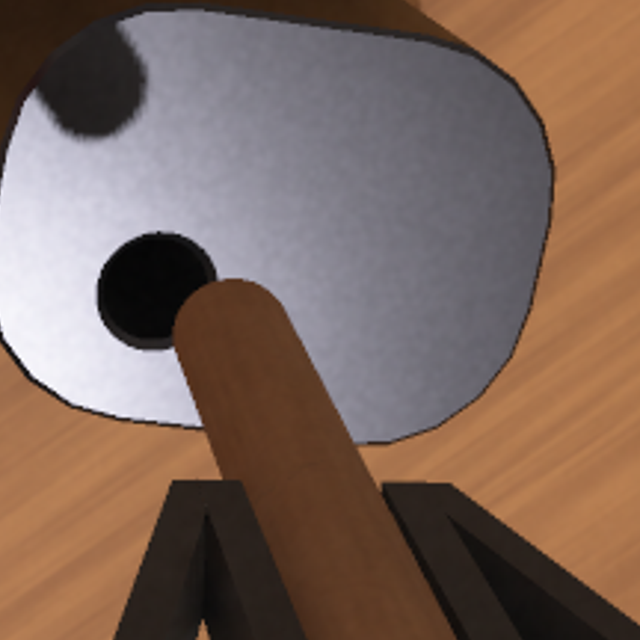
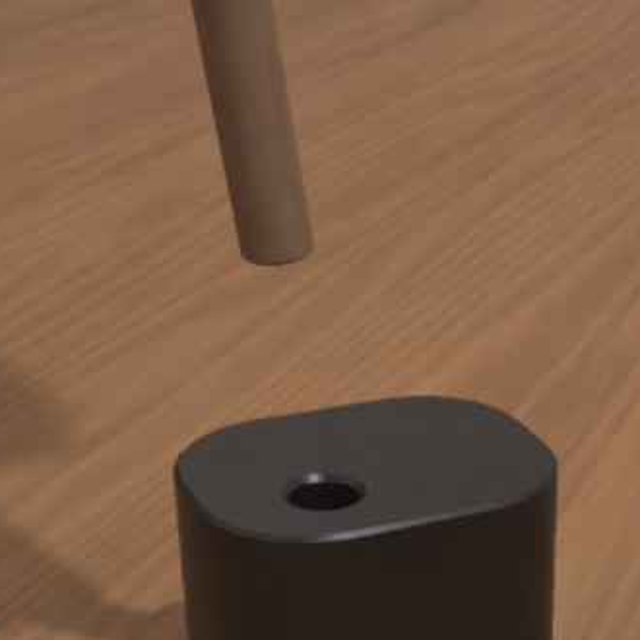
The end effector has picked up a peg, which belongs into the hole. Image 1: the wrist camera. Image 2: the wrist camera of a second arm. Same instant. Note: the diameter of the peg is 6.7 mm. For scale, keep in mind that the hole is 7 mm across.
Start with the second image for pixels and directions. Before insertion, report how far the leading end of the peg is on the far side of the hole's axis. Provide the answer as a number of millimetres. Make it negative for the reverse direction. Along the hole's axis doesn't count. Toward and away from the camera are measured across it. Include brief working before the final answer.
The second image: tip at (278, 254), hole at (324, 491)
The first image: tip at (230, 332), hole at (157, 291)
Let g be the gap along the axis, d the offset away from the second image's camera, and s the offset to the right in the second image
s ≈ -3.2 mm
In the second image it looks 22.3 mm out along the axis: 0.89 g + 0.45 d = 22.3
In the first image it looks 2.0 mm across the axis (right is positive): 0.9 d + 0.43 s = 2.0
Solving: g = 23.2 mm, d = 3.8 mm
Answer: +3.8
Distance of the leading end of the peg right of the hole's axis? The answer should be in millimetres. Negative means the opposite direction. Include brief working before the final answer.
Tip at (278, 254), hole at (324, 491)
Gap along the axis ≈ 23.1 mm
Pushed straight in, it lands at (289, 476)
Its miss has a component of 33.4 px left
Scale that way ≈ 10.37 px/mm
Offset = 33.4 / 10.37 = 3.2 mm
Answer: -3.2
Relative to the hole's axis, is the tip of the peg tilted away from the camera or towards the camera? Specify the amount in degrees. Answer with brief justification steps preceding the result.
If it were straight, the peg would be seen about 71° from end-on
It's seen about 70° from end-on
Its tail end leans 71 - 70 = 1° towards the camera, so its tip points away from the camera
Answer: Away, 1 degree
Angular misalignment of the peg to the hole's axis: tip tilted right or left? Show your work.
Tip at (278, 254)
20 mm back along its center line: (238, 37)
If it were straight, that would be at (267, 35)
The difference has a component of 29.5 px left
At about 11.85 px/mm, that's 29.5 / 11.85 = 2.5 mm
Its tail end leans asin(2.5 / 20) = 7° that way, so its tip points right
Answer: Right
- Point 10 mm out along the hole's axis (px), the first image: (192, 340)
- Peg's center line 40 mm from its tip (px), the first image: (343, 585)
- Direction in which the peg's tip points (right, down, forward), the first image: [0.01, -0.22, 0.97]
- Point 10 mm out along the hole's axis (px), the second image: (320, 398)
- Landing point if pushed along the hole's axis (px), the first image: (143, 221)
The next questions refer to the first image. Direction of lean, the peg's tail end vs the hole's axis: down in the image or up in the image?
Up
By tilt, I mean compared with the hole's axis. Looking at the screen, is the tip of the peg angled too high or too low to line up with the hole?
Too low
